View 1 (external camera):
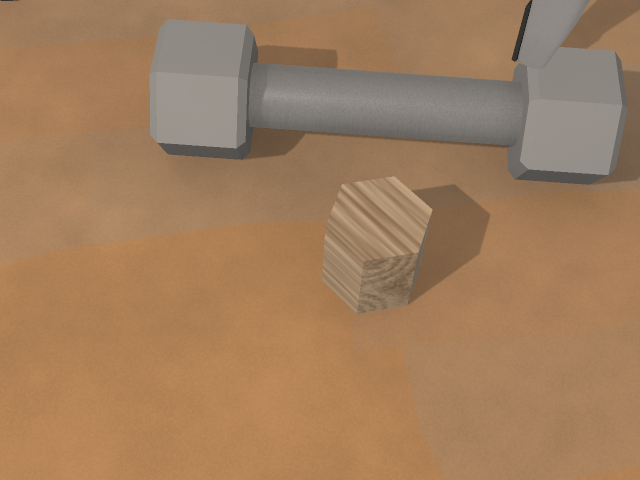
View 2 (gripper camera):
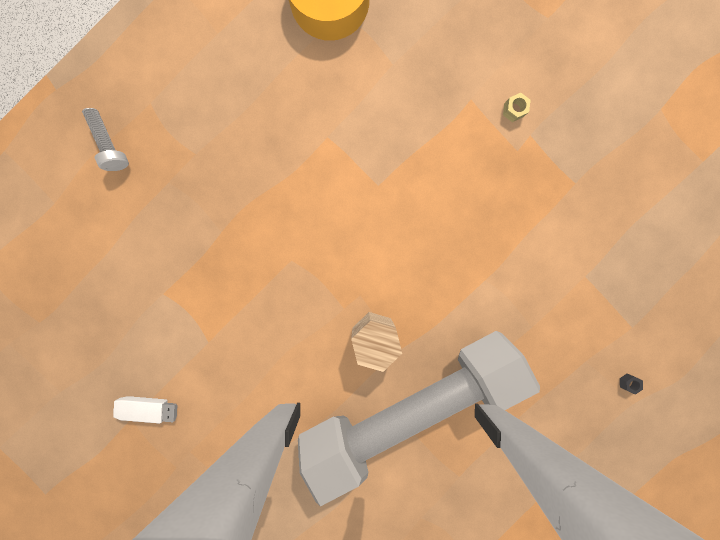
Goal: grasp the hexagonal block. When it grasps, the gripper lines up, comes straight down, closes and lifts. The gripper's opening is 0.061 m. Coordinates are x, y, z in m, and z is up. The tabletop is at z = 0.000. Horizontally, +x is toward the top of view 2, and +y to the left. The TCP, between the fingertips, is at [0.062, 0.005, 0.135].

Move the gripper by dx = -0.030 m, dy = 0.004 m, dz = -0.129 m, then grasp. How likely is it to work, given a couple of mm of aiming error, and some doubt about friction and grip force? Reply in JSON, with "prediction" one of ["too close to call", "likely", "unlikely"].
{"prediction": "unlikely"}

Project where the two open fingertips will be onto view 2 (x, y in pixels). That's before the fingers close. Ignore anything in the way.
[328, 362] and [406, 363]

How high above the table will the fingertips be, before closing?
0.006 m

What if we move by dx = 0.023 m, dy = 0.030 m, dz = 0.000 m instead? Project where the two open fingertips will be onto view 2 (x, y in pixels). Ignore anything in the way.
[214, 344] and [390, 345]

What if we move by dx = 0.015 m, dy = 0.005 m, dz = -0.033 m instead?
[303, 341] and [436, 341]

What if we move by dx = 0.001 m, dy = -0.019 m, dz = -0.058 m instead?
[357, 354] and [468, 354]

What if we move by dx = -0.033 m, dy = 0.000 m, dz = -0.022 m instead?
[311, 459] and [453, 459]

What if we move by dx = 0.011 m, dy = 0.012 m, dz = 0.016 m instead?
[248, 399] and [454, 400]

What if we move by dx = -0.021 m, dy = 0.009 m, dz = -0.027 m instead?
[292, 424] and [429, 425]

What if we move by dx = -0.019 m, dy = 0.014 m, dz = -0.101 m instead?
[310, 362] and [397, 362]
